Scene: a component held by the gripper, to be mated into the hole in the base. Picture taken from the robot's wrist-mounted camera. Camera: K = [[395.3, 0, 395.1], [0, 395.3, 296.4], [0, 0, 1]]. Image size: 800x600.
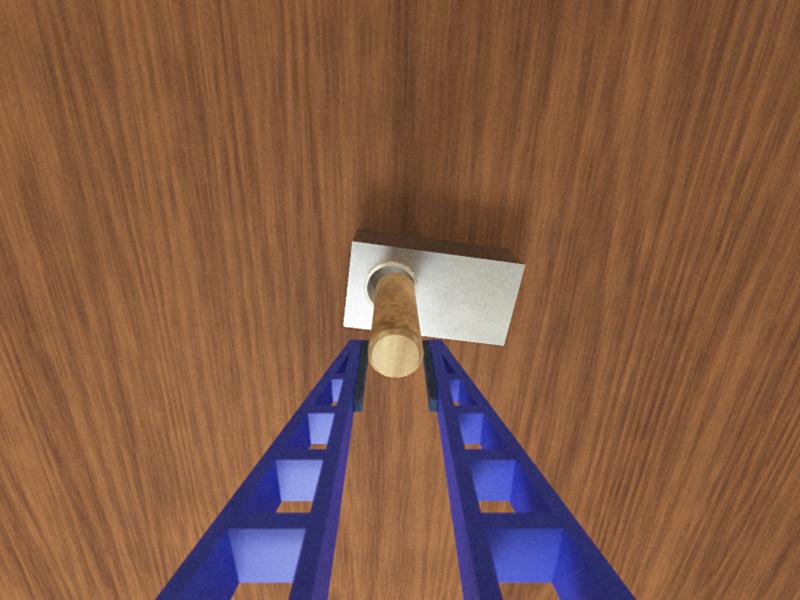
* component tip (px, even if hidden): (395, 290)
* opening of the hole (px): (390, 288)
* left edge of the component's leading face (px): (379, 289)
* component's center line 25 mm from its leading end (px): (395, 312)
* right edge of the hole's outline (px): (414, 289)
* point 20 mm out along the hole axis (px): (390, 305)
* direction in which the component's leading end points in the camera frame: [0.00, -0.36, 0.93]
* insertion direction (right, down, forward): [0.00, -0.36, 0.93]
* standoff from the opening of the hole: 2 mm
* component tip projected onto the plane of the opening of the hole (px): (395, 288)

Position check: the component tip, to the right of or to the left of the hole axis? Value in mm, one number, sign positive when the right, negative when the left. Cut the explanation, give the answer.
2

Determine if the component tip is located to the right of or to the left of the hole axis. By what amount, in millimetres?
2 mm right

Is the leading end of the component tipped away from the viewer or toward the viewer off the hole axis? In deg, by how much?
0°
